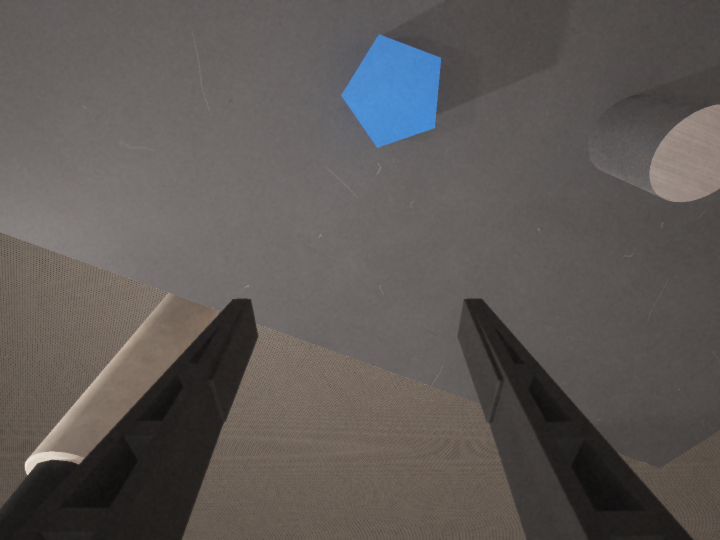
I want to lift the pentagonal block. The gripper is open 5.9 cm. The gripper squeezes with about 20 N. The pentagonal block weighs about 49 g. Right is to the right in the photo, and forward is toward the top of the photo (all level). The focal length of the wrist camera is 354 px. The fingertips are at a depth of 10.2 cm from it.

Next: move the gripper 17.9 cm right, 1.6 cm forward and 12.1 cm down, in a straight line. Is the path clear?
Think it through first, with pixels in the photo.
Path of the gripper's tip: (357, 318) to (682, 161)
Height above the table: 14.8 cm to 2.7 cm
After 16.7 cm, a finger hits the steel cylinder at (693, 195).
Answer: No

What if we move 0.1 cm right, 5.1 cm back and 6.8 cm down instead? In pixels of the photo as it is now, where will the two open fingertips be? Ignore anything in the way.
(304, 315) and (416, 315)

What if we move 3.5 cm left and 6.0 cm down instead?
(212, 232) and (347, 231)

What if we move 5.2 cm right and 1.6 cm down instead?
(427, 288) and (610, 288)

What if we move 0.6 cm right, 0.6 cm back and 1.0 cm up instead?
(272, 357) and (488, 357)
